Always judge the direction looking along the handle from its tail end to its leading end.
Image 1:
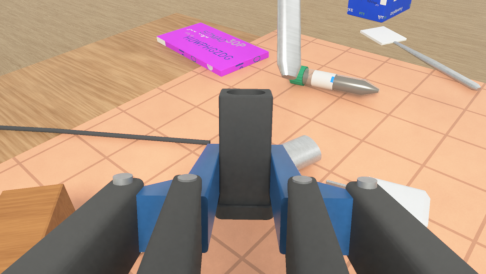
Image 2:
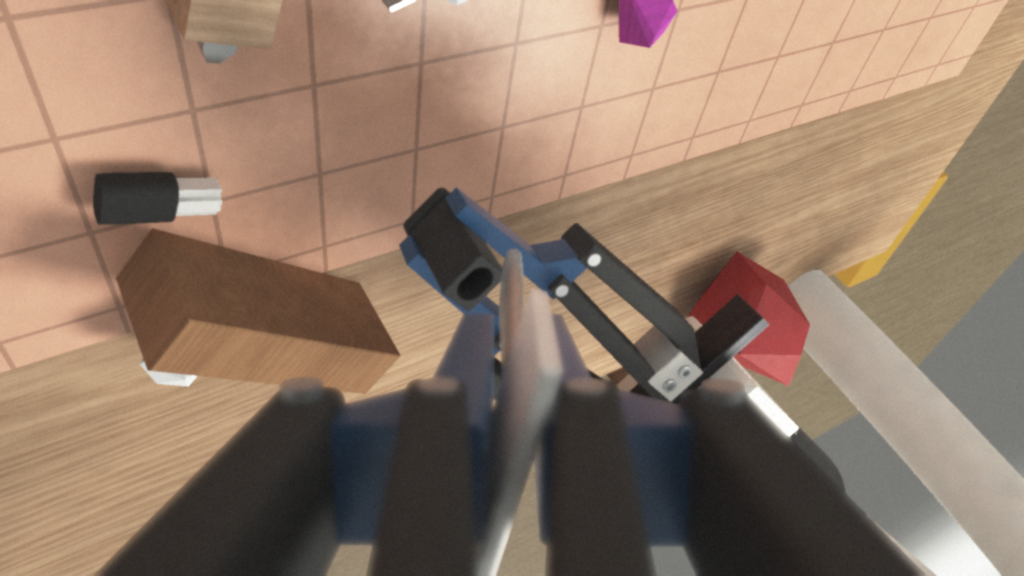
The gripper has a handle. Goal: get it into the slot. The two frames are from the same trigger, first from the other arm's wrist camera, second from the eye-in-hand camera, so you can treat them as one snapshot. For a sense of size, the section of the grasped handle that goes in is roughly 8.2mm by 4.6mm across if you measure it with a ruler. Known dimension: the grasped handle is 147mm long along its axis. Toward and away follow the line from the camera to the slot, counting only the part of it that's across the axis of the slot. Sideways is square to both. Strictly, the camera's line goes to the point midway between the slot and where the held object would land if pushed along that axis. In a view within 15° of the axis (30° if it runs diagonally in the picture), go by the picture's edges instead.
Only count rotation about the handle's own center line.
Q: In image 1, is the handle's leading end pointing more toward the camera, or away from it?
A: Toward
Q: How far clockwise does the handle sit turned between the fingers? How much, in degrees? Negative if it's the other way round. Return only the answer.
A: +17
